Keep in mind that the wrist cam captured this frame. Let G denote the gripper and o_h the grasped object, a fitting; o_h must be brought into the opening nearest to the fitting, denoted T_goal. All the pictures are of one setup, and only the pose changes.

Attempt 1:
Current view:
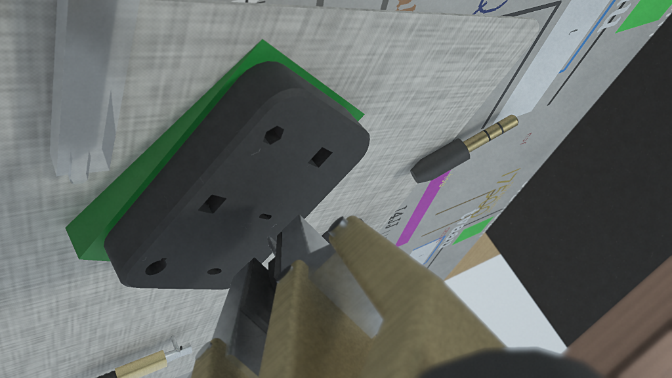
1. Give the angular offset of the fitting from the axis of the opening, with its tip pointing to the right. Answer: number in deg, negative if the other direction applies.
+3

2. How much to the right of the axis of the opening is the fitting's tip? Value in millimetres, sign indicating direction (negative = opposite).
-3

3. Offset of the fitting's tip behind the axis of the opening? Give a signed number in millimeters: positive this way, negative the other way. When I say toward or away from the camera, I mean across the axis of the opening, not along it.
-3
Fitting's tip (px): (269,237)
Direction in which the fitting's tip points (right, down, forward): [-0.50, -0.68, 0.53]
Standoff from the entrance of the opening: 9 mm

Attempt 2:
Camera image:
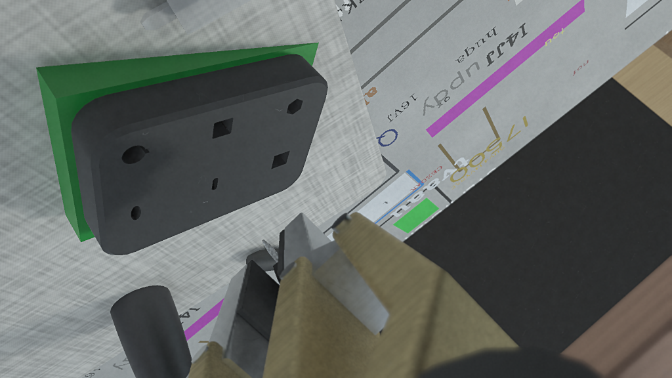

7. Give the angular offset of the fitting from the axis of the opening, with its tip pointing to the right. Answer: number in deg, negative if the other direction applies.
-2

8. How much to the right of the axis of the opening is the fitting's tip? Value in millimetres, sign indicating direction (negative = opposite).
+1

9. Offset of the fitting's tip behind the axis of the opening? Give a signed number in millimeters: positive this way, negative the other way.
-3
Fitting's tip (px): (263,240)
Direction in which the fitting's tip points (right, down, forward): [-0.65, -0.72, 0.25]
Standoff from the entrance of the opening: 30 mm

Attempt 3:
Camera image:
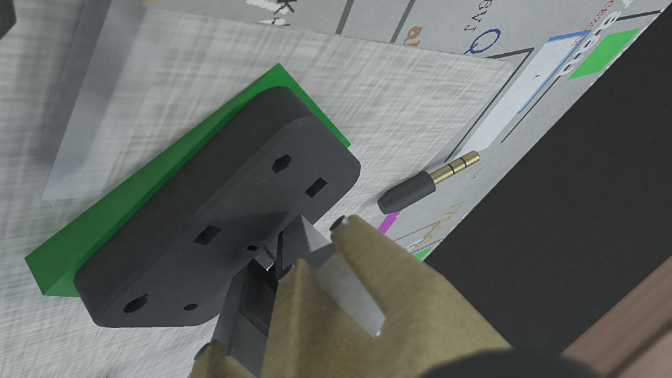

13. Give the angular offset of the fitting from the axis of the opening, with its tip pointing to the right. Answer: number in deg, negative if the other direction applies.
-2

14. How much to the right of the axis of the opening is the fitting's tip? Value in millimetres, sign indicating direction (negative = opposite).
+4
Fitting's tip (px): (263,241)
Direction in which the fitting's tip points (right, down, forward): [-0.65, -0.67, 0.36]
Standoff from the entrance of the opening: 0 mm
